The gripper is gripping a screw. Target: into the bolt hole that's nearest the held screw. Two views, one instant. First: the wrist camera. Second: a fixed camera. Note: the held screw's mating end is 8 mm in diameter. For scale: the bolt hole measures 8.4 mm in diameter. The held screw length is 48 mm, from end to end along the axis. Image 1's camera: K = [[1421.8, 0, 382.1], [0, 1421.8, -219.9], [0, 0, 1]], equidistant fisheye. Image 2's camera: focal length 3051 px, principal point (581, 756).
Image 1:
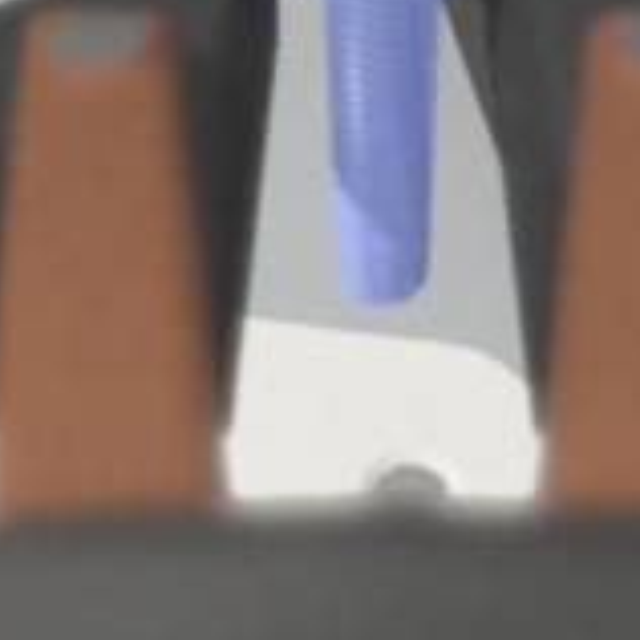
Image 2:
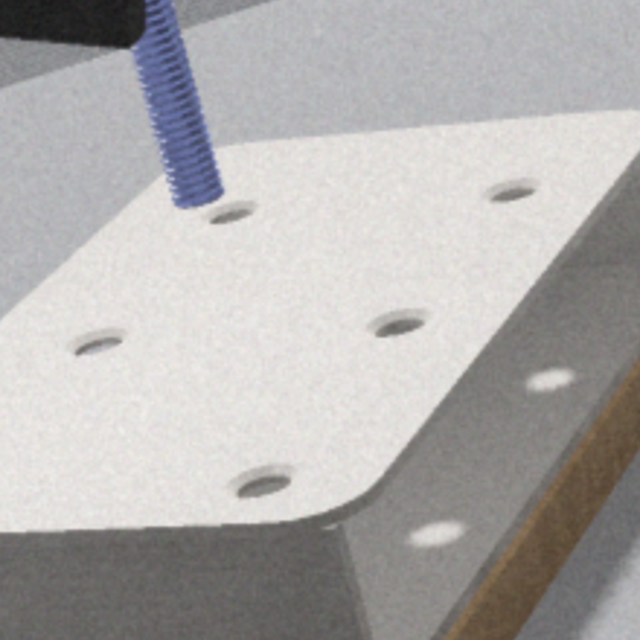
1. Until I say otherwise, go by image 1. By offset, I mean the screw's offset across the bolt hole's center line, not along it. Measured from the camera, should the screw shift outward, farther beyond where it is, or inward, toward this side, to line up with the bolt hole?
Inward

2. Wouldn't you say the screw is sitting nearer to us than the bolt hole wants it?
No

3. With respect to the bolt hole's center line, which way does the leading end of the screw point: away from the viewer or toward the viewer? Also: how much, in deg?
Away, 0.2 degrees

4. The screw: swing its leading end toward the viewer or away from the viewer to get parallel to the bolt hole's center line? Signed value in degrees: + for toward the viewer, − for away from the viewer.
0.2
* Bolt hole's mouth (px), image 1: (412, 492)
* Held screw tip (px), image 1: (382, 269)
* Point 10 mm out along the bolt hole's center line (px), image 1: (414, 453)
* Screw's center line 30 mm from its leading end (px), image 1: (382, 33)
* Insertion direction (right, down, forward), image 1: [0.00, 0.80, 0.60]
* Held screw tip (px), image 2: (199, 198)
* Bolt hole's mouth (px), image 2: (262, 480)
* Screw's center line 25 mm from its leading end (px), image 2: (152, 31)
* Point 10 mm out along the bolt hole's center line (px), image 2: (245, 420)
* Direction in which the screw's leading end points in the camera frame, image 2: [0.20, 0.85, 0.49]
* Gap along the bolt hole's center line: 44 mm
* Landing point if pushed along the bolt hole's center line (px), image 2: (274, 470)
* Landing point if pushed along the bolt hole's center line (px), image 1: (382, 482)

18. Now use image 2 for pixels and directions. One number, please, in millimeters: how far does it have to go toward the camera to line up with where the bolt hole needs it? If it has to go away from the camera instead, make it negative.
+3 mm

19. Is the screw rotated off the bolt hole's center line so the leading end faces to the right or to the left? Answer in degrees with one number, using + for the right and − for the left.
0.1
